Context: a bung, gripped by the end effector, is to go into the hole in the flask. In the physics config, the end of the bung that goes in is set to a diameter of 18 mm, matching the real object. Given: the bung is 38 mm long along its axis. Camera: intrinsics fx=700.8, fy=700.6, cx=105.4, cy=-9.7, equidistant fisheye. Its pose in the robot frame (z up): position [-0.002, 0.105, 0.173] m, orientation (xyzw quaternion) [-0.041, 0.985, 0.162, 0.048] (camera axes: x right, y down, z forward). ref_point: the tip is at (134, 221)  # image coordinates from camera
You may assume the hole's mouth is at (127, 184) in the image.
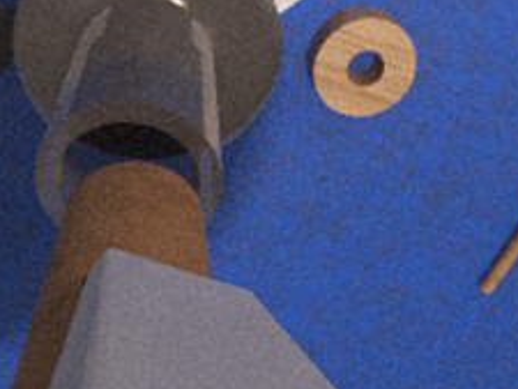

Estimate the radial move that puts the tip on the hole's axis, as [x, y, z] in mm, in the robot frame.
[1.4, -0.7, 0.0]
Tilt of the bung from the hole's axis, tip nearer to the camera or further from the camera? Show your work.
Tip at (134, 221)
10 mm back along its center line: (130, 269)
If it were straight, that would be at (127, 273)
The difference has a component of 4.3 px nearer to the camera
At about 6.58 px/mm, that's 4.3 / 6.58 = 0.7 mm
Its tail end leans asin(0.7 / 10) = 4° that way, so its tip points further from the camera
=> Further
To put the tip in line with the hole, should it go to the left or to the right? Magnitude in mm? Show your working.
Tip at (134, 221), hole at (127, 184)
Gap along the axis ≈ 6.8 mm
Pushed straight in, it lands at (138, 190)
Its miss has a component of 11.0 px to the right
Scale that way ≈ 7.63 px/mm
Offset = 11.0 / 7.63 = 1.4 mm
=> Left, 1.4 mm
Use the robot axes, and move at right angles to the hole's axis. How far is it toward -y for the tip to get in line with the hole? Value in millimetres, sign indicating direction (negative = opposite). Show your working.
Move to the right ≈ -1.4 mm, along [-1.00, 0.02, 0.00]
Move further from the camera ≈ -0.7 mm, along [0.02, 1.00, 0.00]
y: -1.4 × 0.02 + -0.7 × 1.0 = -0.7 mm
=> 0.7
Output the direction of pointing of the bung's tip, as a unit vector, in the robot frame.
[0.02, 0.07, -1.00]
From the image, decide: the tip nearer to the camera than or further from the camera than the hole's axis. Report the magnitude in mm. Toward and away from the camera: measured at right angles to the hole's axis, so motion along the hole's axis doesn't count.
Further, 0.7 mm
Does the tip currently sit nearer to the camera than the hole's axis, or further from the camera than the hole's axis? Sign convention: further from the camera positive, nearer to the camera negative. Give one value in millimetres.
0.7
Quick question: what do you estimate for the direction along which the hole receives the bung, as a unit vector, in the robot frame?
[0.00, 0.00, -1.00]
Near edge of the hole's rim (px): (135, 122)
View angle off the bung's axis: 34 degrees
